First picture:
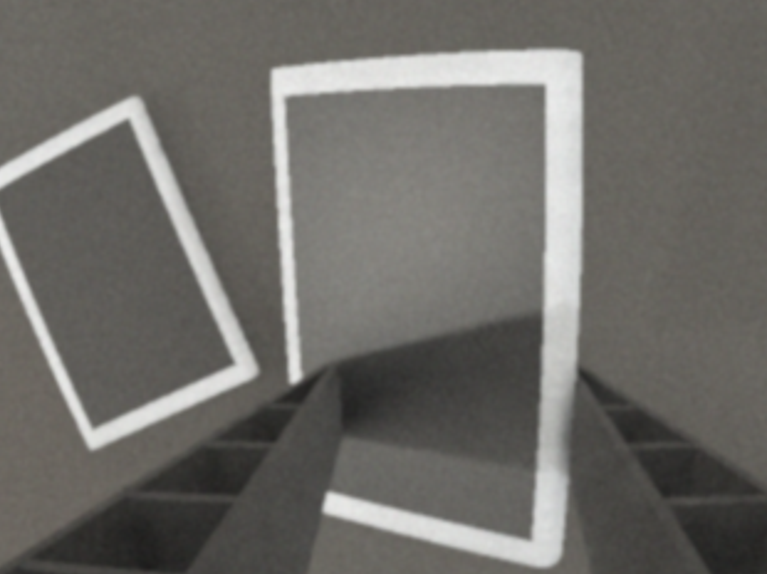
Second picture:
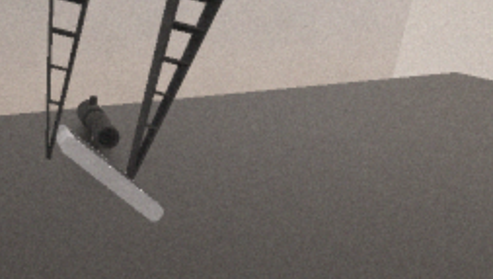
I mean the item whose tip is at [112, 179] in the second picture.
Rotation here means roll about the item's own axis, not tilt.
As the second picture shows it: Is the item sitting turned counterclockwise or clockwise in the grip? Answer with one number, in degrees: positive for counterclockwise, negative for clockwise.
-24
